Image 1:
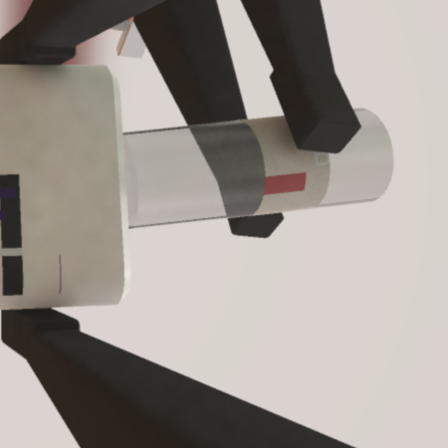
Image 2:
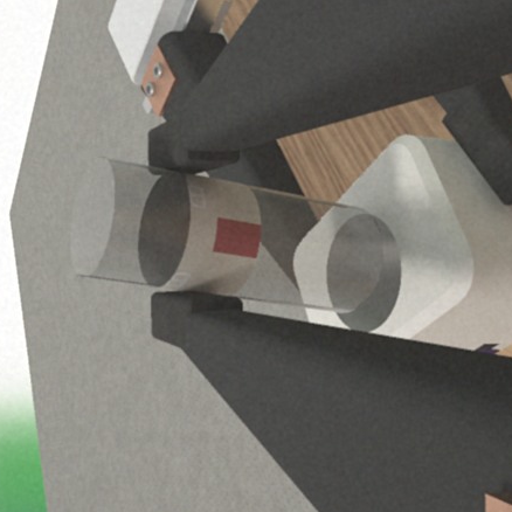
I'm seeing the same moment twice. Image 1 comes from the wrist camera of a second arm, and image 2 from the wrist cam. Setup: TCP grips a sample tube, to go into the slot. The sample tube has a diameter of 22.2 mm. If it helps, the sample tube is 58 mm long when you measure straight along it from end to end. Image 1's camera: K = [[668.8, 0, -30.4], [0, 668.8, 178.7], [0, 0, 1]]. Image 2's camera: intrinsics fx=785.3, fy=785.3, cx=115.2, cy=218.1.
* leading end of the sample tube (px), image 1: (118, 181)
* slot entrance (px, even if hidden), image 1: (100, 194)
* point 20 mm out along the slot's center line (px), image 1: (183, 193)
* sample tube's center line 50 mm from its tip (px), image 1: (328, 158)
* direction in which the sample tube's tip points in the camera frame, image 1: [-0.99, 0.11, -0.05]
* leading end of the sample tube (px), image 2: (350, 260)
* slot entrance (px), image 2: (361, 272)
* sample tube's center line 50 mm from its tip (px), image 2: (130, 223)
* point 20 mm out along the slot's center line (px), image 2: (278, 269)
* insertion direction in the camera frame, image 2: [0.94, 0.06, 0.33]
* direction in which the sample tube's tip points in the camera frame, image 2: [0.92, 0.15, 0.36]
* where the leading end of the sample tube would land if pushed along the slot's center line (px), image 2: (367, 260)
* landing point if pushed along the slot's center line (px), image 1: (101, 181)

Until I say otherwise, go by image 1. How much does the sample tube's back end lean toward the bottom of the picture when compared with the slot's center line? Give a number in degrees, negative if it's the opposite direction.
-5.0

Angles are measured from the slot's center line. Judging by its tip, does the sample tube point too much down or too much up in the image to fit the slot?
down

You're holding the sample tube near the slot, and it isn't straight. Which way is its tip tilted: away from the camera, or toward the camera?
away

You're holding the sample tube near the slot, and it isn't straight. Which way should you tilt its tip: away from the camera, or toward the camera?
toward

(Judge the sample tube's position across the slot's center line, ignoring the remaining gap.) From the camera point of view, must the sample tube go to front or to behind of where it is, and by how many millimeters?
To behind, 0.9 mm
